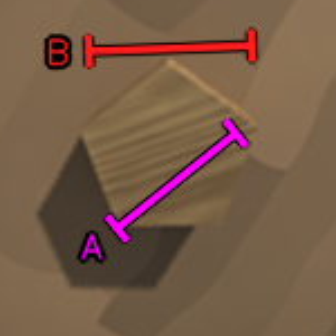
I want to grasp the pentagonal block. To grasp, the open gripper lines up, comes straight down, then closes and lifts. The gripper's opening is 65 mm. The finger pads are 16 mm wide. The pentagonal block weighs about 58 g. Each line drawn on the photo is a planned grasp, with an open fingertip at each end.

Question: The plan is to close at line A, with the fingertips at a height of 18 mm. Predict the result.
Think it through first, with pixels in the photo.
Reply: Open fingertips: (117, 228) and (235, 133)
Way in: a finger hits the pentagonal block at (248, 150).
Answer: A finger hits the pentagonal block on the way in.
